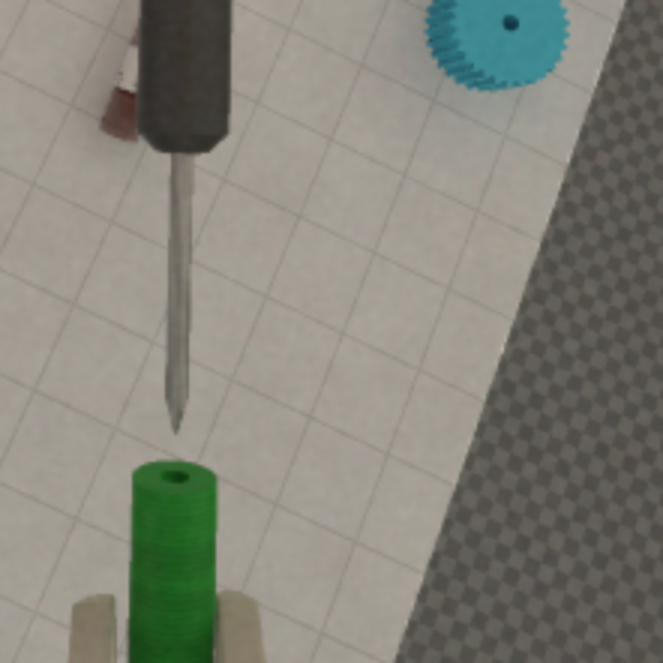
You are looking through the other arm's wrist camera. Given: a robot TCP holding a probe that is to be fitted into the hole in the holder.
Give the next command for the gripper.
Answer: It's lined up and straight, so slide it straight in.

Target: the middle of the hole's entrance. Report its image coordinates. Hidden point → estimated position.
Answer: (174, 476)

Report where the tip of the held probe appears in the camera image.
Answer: (175, 433)

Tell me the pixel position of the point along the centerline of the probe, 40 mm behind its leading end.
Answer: (184, 31)

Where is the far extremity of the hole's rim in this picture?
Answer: (174, 470)

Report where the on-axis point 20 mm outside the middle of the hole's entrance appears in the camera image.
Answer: (179, 270)

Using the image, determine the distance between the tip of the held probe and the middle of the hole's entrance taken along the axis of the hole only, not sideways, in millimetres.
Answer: 4.2 mm

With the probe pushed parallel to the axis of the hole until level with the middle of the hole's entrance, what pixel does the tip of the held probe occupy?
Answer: (174, 477)

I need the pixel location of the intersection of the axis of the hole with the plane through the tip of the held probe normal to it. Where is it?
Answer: (175, 433)
